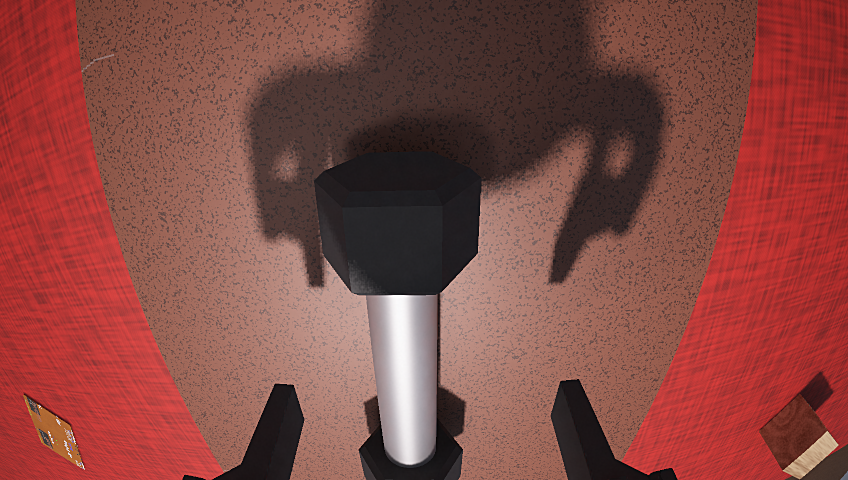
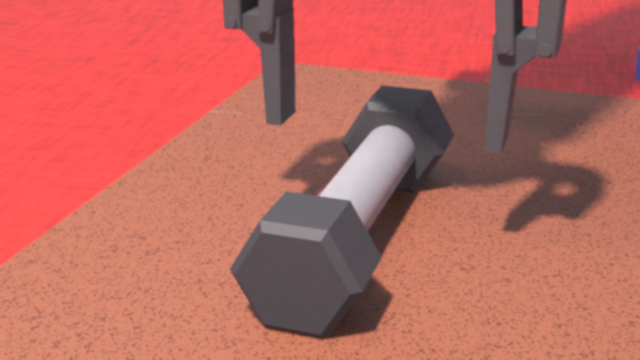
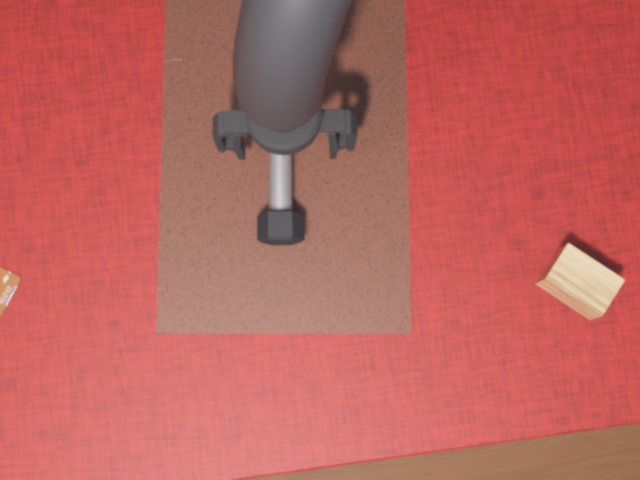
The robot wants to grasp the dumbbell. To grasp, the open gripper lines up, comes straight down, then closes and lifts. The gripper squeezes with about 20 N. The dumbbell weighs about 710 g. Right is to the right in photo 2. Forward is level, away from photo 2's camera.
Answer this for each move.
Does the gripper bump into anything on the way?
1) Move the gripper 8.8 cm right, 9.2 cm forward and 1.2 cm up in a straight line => No
